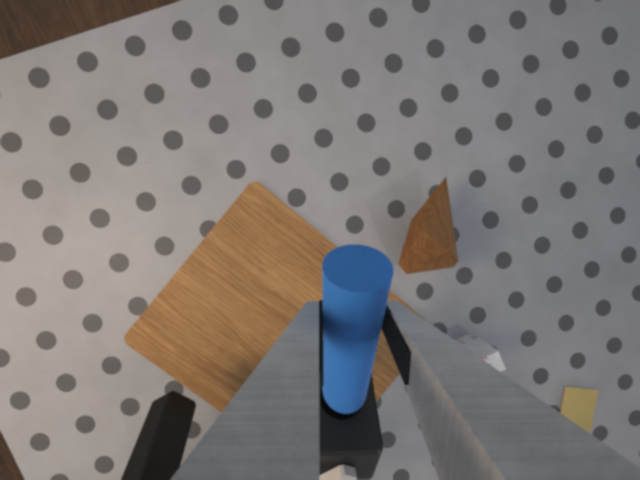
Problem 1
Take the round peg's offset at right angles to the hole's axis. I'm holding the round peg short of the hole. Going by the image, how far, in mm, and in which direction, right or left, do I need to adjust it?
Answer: 2.1 mm, left

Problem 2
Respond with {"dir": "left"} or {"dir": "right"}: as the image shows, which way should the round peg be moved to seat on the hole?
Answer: {"dir": "left"}

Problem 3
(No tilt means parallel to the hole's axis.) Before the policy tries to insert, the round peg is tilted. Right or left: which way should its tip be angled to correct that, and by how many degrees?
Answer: Right, 2 degrees

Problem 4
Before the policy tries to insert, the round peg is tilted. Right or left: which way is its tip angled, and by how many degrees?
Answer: Left, 2 degrees
